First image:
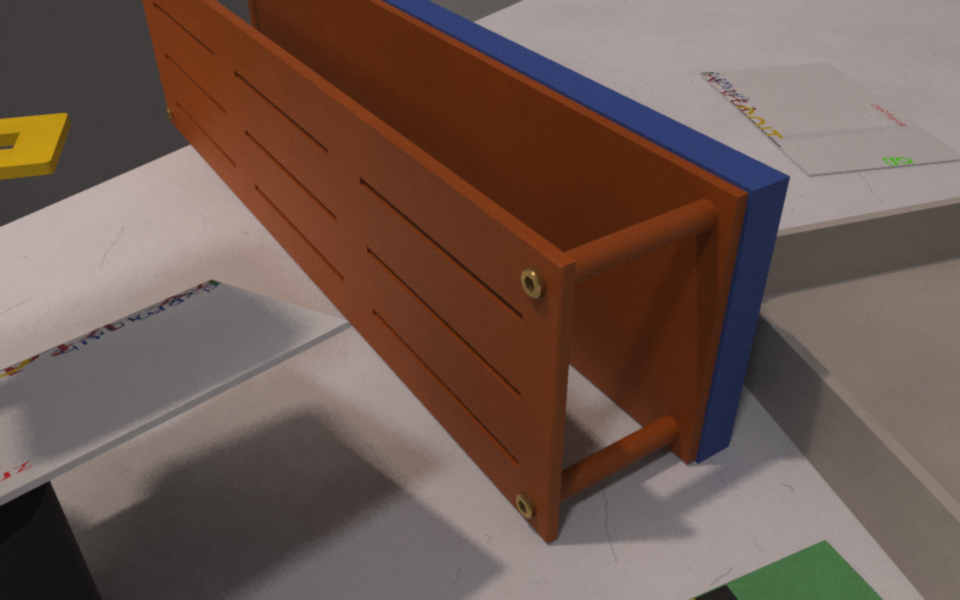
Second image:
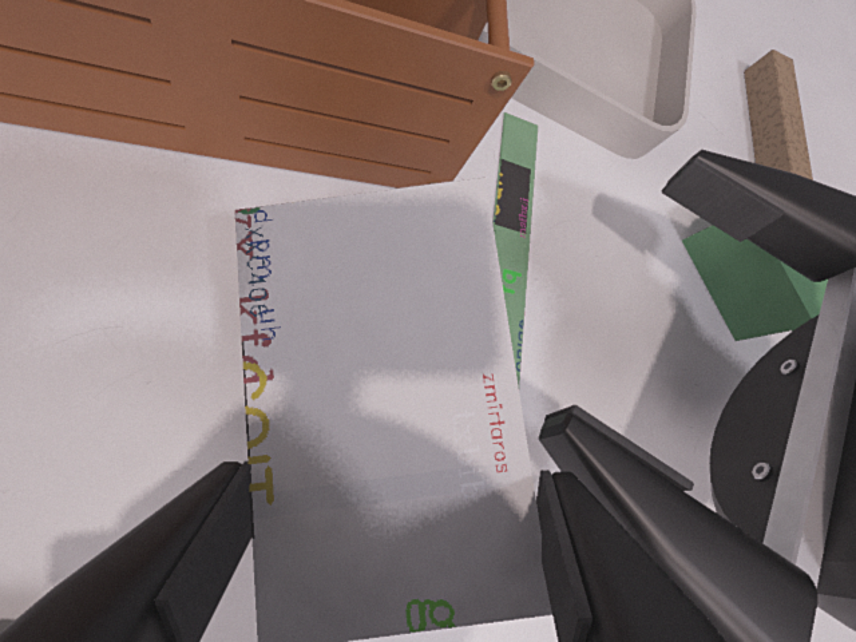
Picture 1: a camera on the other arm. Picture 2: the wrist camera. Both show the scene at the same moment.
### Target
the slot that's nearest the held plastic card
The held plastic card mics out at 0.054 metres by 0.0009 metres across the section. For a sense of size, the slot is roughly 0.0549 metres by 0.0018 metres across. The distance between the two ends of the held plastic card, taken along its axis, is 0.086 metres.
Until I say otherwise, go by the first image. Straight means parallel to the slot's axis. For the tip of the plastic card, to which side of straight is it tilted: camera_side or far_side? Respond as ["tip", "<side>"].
["tip", "far_side"]
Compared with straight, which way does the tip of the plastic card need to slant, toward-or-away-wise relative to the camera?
Toward the camera
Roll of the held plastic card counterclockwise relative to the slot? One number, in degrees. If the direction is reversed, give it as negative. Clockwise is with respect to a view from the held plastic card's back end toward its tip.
21
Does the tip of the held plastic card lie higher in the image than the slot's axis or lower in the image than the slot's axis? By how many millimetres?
Lower, 0.3 mm
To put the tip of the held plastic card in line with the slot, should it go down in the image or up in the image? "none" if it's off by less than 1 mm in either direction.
none
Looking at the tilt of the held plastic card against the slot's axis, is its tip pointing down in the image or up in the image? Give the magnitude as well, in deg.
Up, 5 deg
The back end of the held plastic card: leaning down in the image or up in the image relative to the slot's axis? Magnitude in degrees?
Down, 5 deg
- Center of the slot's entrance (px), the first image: (431, 241)
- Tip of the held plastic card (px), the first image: (271, 299)
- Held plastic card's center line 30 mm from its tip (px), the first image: (86, 384)
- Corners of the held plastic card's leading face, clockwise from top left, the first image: (214, 279), (345, 319), (347, 325), (216, 284)
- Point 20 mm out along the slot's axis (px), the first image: (327, 277)
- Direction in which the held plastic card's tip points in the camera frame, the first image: [0.76, -0.41, 0.51]
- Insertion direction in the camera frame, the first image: [0.83, -0.33, 0.44]
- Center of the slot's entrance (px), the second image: (363, 75)
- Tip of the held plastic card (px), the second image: (360, 193)
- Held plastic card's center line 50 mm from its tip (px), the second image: (385, 431)
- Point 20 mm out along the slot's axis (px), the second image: (361, 152)
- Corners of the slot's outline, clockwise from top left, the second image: (234, 40), (471, 99), (468, 104), (235, 47)
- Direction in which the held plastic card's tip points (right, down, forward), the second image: [-0.13, -0.98, 0.16]
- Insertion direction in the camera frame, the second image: [-0.02, -0.97, 0.23]
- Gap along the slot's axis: 29.9 mm
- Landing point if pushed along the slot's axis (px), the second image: (362, 76)
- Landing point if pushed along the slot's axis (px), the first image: (431, 243)
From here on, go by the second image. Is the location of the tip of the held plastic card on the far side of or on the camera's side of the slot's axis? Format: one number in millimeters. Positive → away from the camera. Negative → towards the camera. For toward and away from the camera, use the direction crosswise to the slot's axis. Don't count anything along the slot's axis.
0.3
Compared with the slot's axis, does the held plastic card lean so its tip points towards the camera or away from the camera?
Towards
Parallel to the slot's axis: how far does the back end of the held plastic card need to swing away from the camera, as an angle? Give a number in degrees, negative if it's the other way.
-3
